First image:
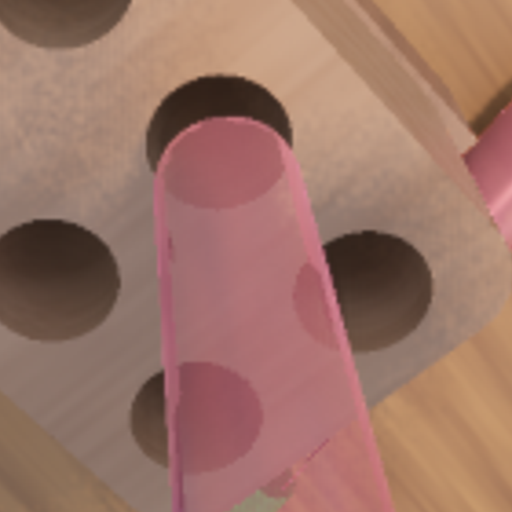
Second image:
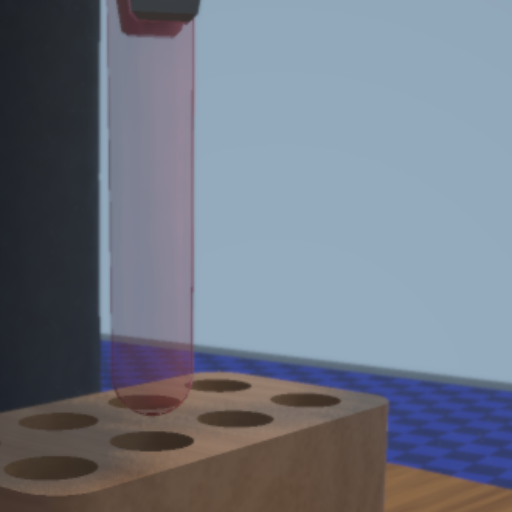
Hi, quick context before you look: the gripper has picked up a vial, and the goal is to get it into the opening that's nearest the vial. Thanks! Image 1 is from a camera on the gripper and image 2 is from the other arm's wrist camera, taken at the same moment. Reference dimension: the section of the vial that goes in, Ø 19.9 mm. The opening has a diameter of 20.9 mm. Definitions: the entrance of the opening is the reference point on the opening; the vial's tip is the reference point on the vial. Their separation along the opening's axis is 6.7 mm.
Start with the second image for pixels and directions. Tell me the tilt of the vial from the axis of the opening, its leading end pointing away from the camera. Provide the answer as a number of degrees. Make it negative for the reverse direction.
0

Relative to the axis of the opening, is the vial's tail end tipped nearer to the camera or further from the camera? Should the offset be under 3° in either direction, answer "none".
none
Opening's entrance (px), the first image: (219, 143)
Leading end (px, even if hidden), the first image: (223, 161)
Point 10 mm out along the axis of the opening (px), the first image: (223, 172)
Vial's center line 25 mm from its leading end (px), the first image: (236, 243)
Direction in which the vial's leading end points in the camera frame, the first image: [0.00, -0.46, 0.89]
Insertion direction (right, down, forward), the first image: [0.00, -0.46, 0.89]
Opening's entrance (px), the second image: (151, 440)
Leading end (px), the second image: (152, 414)
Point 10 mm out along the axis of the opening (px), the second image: (151, 401)
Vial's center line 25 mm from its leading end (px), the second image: (152, 313)
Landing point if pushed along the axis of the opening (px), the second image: (152, 441)
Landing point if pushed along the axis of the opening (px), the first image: (220, 141)
